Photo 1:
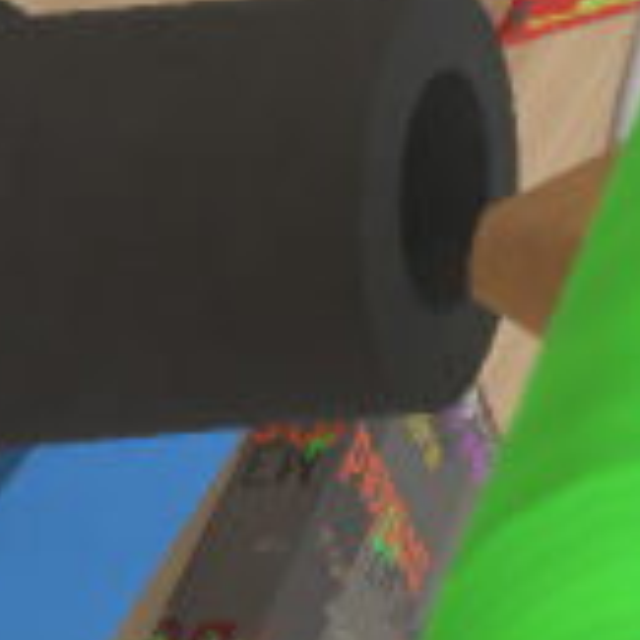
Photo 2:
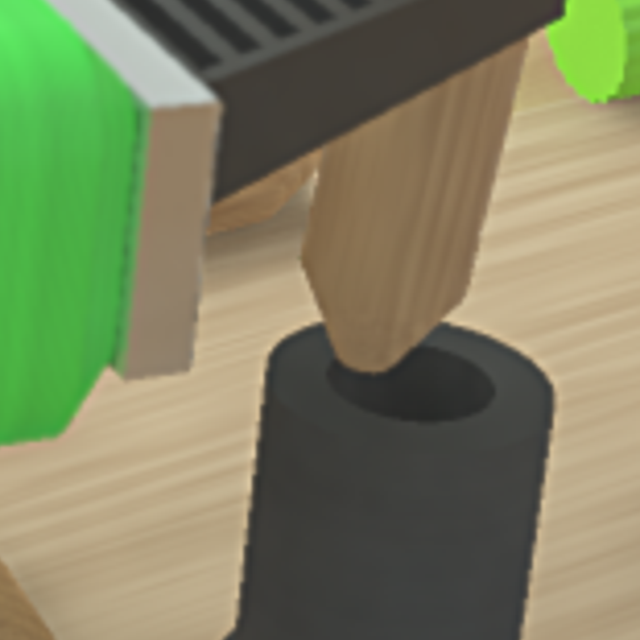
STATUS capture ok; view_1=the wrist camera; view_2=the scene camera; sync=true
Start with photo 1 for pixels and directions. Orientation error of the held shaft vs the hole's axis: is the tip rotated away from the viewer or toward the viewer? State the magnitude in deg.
Toward, 5°
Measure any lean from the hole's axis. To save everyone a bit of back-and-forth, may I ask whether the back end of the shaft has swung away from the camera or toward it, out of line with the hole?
Away
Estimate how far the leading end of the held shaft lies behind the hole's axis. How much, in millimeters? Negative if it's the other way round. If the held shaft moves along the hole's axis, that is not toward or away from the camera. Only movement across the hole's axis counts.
-5
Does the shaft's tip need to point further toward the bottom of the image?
Yes
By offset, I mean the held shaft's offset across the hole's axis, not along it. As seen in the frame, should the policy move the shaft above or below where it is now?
Above
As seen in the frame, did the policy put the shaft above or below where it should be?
Below
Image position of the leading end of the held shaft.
(482, 253)
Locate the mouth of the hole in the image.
(448, 189)
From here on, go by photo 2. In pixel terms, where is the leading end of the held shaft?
(364, 355)
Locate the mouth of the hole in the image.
(410, 381)
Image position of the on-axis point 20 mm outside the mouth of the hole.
(434, 199)
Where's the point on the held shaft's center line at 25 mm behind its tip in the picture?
(415, 138)
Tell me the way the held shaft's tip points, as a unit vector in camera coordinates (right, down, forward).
[-0.20, 0.89, 0.40]
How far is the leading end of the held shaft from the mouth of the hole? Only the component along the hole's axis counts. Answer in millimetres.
4 mm
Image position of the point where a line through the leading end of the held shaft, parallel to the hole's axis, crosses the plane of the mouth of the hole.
(359, 394)
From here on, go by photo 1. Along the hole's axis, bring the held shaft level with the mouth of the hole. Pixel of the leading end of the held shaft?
(420, 259)
